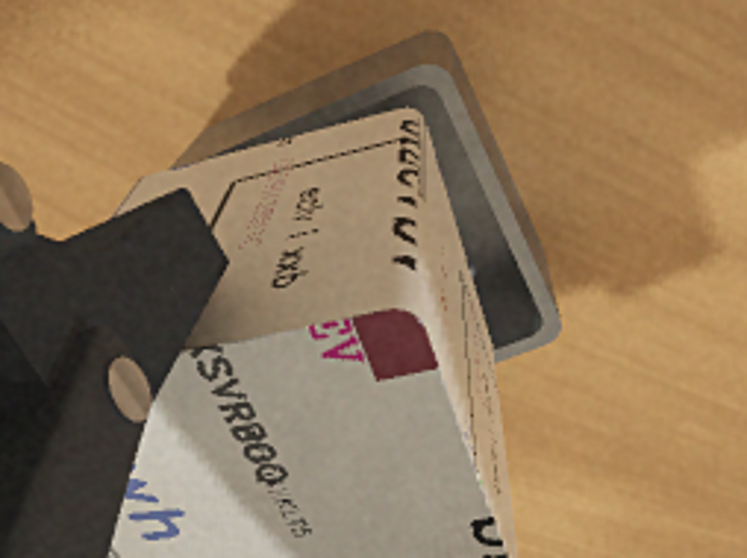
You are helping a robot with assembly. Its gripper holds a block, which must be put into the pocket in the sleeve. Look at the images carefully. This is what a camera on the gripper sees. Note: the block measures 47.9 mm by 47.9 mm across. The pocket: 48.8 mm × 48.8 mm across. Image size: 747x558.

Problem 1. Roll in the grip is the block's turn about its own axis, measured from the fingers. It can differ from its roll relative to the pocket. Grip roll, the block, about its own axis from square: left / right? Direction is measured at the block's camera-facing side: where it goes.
right

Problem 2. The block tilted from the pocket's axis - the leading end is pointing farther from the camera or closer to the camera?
closer

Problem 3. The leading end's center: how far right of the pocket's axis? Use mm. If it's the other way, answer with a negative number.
-6.1

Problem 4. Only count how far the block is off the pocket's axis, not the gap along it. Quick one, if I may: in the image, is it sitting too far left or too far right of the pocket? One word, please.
left

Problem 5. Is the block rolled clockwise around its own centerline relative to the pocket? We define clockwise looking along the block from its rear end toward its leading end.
yes

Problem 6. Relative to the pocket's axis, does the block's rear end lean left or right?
right

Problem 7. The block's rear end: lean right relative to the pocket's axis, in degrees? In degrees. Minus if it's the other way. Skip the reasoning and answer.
2
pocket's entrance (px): [358, 267]
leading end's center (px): [317, 276]
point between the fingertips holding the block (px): [279, 465]
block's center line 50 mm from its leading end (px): [268, 507]
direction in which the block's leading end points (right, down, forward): [-0.03, -0.36, 0.93]
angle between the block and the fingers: 4°
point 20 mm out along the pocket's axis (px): [344, 332]
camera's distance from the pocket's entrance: 13.5 cm
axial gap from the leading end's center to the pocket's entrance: 4.6 mm
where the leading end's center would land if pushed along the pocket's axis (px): [321, 262]
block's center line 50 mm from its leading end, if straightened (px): [253, 492]
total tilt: 3°
